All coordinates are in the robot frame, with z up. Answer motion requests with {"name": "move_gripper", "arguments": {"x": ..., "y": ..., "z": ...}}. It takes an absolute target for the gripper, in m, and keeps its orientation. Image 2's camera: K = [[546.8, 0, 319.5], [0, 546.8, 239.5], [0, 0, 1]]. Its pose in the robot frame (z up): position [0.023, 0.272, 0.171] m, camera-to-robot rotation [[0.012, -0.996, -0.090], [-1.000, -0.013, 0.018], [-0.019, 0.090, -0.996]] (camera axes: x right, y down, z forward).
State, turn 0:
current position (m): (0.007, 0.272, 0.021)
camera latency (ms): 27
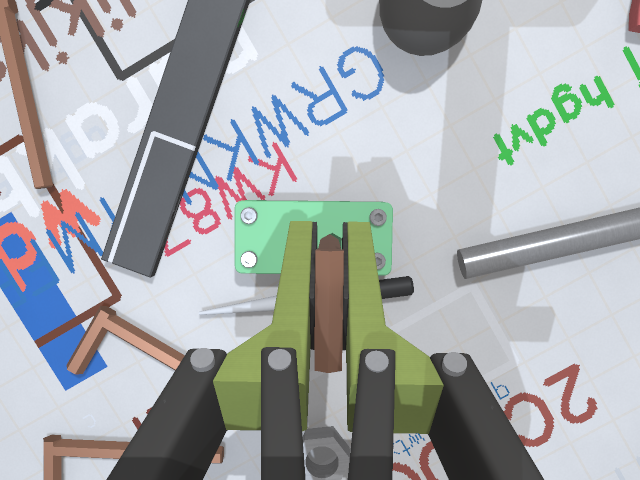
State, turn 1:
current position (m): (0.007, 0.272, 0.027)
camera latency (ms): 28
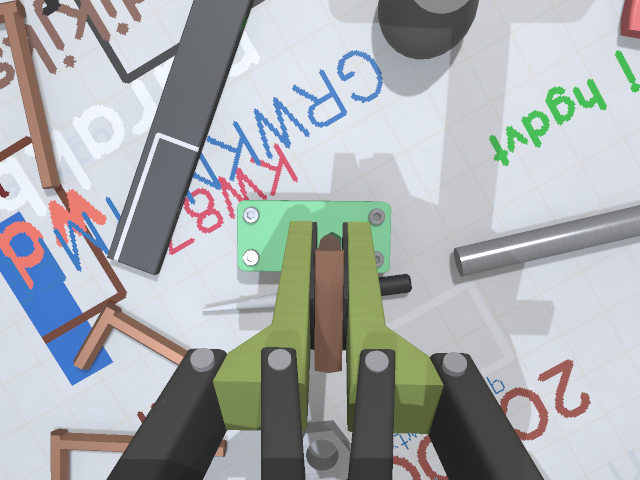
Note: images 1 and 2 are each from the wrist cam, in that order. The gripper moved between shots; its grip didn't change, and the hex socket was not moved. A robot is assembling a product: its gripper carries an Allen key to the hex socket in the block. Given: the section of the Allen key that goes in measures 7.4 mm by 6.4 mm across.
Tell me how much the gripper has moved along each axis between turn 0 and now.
(0.000, 0.000, 0.006)

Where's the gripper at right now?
(0.007, 0.272, 0.027)
